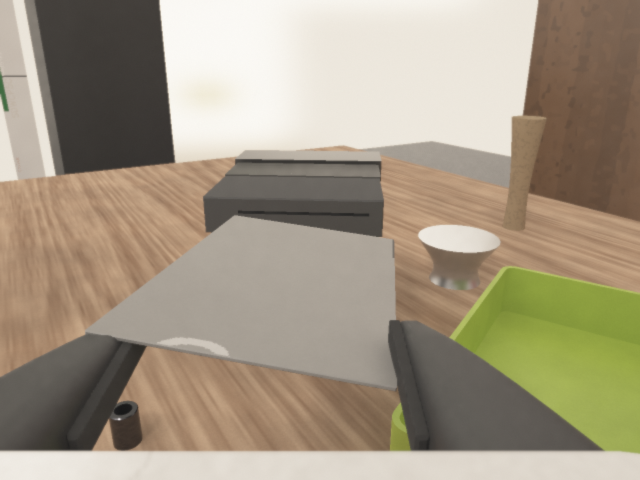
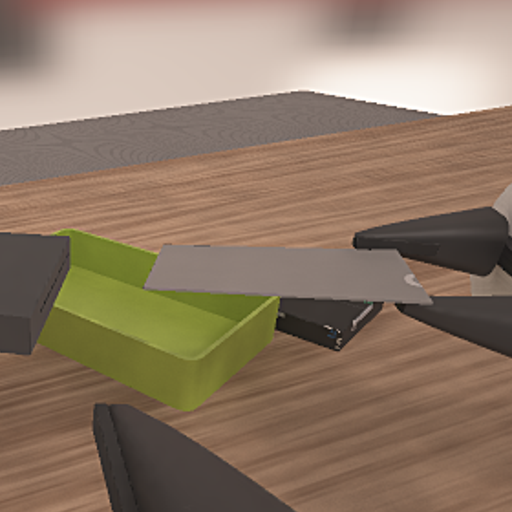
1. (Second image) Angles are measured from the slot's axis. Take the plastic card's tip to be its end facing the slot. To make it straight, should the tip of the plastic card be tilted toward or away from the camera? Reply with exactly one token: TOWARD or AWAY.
TOWARD
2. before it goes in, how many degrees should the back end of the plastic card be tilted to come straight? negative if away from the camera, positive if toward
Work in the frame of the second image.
-5°
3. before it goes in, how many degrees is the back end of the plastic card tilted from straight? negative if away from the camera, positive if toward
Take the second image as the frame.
+5°
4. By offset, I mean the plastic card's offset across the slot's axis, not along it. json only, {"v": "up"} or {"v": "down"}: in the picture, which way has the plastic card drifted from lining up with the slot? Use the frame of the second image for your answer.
{"v": "up"}
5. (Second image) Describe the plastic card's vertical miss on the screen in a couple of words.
Too far up
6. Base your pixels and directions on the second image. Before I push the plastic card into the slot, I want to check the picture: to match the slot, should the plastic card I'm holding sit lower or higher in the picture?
lower
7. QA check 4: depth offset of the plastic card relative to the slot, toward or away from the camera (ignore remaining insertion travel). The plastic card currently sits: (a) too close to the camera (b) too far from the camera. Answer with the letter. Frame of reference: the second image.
b
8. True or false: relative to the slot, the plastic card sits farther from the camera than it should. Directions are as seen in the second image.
True
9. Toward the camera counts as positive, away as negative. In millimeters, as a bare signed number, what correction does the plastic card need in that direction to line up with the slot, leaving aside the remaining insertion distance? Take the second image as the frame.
3.3
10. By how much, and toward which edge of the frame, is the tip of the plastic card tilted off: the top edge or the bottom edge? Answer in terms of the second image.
2° toward the bottom edge
